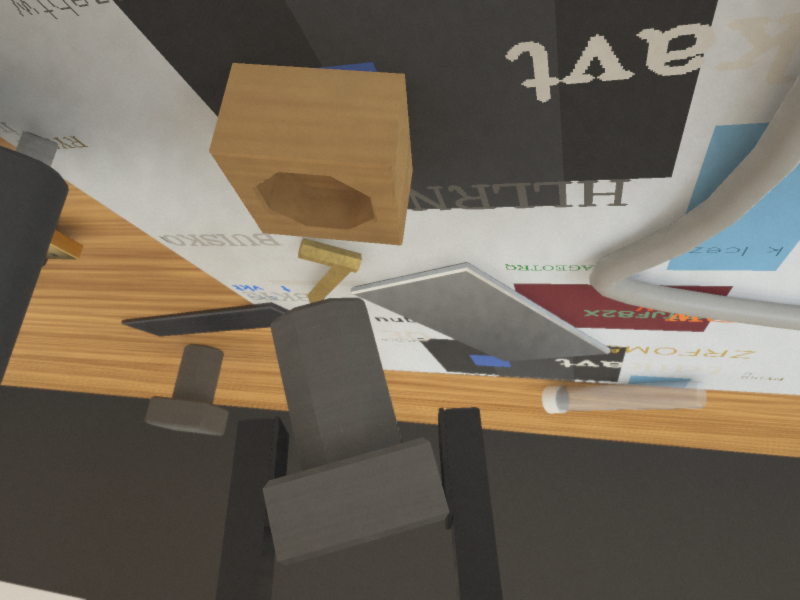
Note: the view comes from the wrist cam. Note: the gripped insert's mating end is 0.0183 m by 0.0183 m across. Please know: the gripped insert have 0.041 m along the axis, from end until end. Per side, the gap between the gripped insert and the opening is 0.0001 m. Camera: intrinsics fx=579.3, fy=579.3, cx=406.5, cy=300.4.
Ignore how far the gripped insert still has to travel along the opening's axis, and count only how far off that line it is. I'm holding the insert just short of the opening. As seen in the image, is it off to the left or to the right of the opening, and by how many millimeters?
To the right, 3.9 mm
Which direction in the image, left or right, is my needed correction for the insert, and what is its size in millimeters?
Left, 3.9 mm
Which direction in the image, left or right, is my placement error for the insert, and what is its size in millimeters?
Right, 3.9 mm
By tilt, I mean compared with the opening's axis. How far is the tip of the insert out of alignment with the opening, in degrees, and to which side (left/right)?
22.7 degrees, left
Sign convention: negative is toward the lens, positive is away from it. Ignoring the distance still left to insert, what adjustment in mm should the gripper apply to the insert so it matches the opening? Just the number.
-22.2
